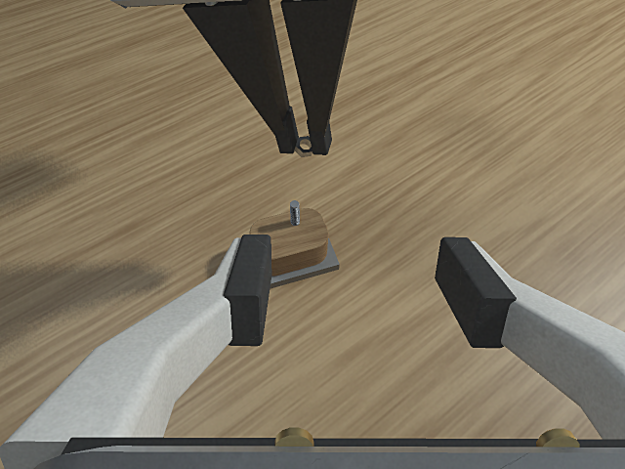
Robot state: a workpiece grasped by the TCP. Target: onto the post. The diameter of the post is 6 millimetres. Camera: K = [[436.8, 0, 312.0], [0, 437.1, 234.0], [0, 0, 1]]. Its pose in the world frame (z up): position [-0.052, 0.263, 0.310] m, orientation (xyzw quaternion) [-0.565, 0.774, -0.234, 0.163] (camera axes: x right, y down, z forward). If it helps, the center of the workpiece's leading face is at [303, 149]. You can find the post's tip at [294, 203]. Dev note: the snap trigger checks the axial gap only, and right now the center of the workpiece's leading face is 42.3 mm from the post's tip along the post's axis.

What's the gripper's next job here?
Tilt the workpiece's upper end 10 degrees left and 14 degrees to the far side, pivoting on its bottom. Move the workpiece 0.0060 m left and 0.0048 m to the near side. Then push it straight on.

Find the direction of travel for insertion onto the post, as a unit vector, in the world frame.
[0.00, 0.00, -1.00]

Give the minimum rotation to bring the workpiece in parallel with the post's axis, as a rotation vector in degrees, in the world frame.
[-6, 17, 0]

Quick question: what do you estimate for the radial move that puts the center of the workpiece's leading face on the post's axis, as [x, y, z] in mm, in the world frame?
[-2.9, 7.1, 0.0]

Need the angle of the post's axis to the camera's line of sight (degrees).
37 degrees

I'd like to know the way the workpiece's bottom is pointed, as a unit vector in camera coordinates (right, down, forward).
[-0.20, 0.32, 0.93]

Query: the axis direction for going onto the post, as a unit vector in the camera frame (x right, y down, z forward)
[-0.01, 0.55, 0.84]

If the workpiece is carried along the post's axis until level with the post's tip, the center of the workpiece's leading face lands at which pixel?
[304, 197]

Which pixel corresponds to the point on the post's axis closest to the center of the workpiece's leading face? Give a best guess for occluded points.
[292, 155]

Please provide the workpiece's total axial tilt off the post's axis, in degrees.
18 degrees
